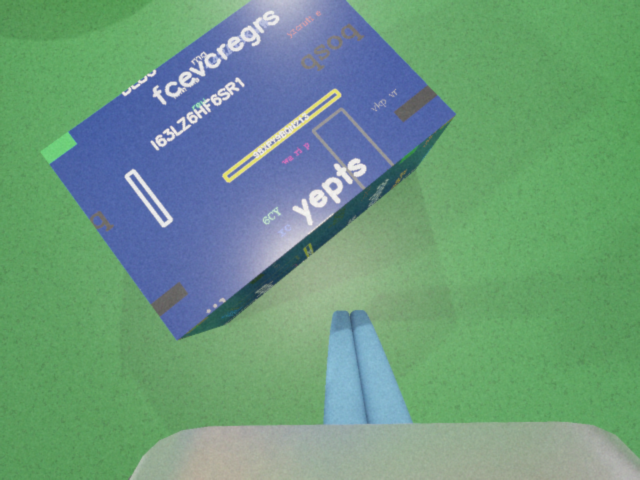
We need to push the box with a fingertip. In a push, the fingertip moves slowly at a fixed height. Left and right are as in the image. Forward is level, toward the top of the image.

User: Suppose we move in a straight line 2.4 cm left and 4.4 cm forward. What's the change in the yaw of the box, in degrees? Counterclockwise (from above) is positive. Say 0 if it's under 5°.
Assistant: 0

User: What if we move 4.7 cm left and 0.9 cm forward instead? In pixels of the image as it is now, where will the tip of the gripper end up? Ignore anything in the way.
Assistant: (240, 298)
